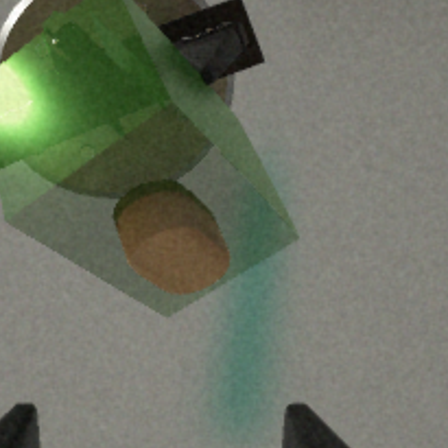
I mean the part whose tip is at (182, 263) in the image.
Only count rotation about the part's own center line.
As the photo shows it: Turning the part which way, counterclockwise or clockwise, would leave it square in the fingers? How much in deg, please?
18.3 deg clockwise
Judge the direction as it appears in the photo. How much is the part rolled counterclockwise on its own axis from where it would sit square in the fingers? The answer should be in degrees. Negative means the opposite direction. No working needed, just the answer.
18.3
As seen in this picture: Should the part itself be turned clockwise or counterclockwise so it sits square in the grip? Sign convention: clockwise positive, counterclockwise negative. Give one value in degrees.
18.3
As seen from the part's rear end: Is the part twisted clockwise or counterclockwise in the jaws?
Clockwise
